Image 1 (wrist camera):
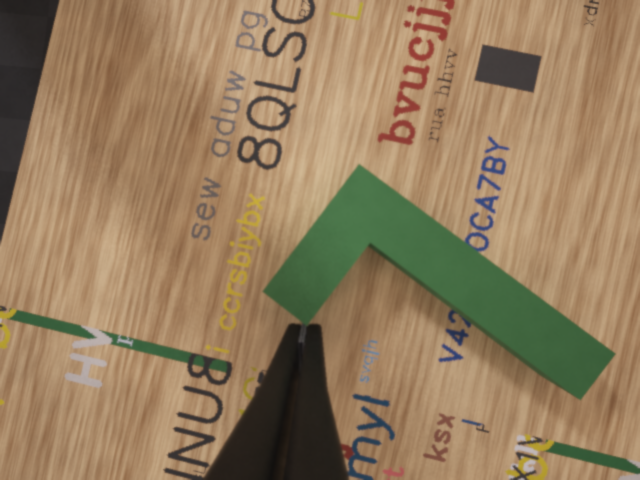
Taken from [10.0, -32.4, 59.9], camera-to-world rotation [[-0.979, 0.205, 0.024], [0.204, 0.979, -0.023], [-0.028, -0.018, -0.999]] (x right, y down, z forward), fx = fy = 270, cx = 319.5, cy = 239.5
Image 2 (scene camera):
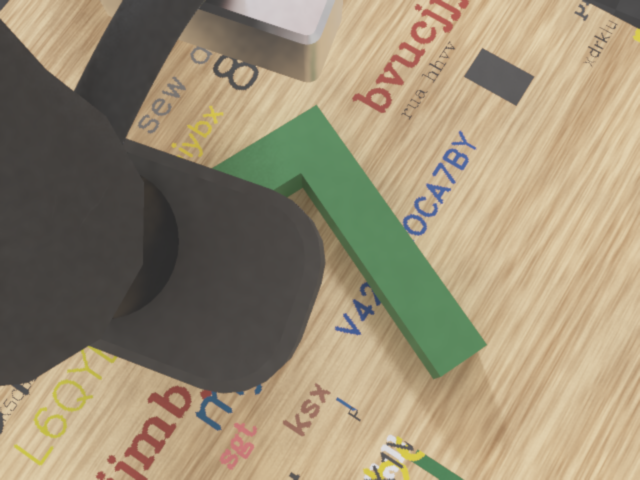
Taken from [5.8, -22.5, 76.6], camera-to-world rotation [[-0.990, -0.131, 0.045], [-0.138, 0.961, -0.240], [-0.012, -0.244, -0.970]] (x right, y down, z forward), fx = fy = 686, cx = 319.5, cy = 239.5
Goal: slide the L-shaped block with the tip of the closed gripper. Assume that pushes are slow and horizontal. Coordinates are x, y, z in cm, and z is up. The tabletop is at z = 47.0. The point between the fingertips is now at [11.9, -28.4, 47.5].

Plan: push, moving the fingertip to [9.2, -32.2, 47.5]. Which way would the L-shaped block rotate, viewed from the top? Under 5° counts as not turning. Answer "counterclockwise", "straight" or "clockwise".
clockwise

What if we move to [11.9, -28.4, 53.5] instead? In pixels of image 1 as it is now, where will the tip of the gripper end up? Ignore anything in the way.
[283, 428]

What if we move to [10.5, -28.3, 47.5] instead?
[335, 337]

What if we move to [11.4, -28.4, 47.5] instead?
[315, 337]

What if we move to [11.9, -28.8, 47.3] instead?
[303, 329]
